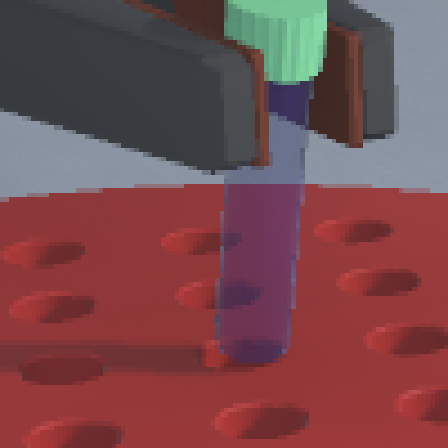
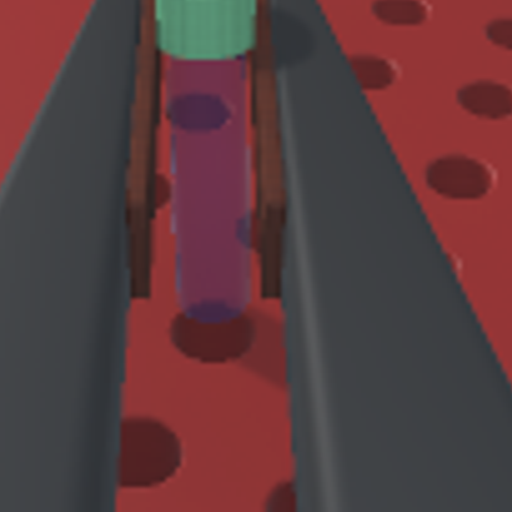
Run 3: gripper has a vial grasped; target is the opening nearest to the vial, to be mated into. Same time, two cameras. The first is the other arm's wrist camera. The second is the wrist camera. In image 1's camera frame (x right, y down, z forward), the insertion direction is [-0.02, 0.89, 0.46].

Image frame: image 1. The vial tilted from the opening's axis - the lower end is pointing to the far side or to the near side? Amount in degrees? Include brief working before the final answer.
If it were straight, the vial would be seen about 68° from end-on
It's seen about 60° from end-on
Its top leans 68 - 60 = 8° to the near side, so its lower end points to the far side
Answer: 8° to the far side
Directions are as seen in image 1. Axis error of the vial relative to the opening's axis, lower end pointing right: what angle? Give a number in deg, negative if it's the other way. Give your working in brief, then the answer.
Lower end at [251, 346]
30 mm back along its center line: [269, 104]
If it were straight, that would be at [236, 89]
The difference has a component of 31.9 px right
At about 9.33 px/mm, that's 31.9 / 9.33 = 3.4 mm
Its top leans asin(3.4 / 30) = 7° that way, so its lower end points left
Answer: -7
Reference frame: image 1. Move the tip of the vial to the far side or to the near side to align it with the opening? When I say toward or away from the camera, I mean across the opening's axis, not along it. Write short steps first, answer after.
Image 1: lower end at [251, 346], opening at [239, 353]
Image 2: lower end at [213, 304], opening at [213, 331]
Let g be the gap along the axis, d the offset away from image 1's camera, and s the offset to the right in image 1
s ≈ 1.5 mm
In image 1 it looks 0.7 mm out along the axis: 0.93 g + 0.37 d = 0.7
In image 2 it looks 3.3 mm out along the axis: 0.67 g - 0.65 d + 0.37 s = 3.3
Solving: g = 1.7 mm, d = -2.4 mm
Answer: Far side
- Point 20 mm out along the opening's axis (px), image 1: [228, 186]
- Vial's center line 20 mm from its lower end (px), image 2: [209, 162]
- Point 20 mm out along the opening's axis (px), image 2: [214, 210]
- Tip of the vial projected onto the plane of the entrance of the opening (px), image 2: [213, 314]
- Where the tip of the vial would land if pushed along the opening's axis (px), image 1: [252, 360]
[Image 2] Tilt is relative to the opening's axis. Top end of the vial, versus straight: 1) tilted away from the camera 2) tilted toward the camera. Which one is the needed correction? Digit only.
2
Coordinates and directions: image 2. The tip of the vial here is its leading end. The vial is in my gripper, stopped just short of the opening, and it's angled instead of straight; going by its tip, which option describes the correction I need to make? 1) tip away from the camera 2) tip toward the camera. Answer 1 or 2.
1
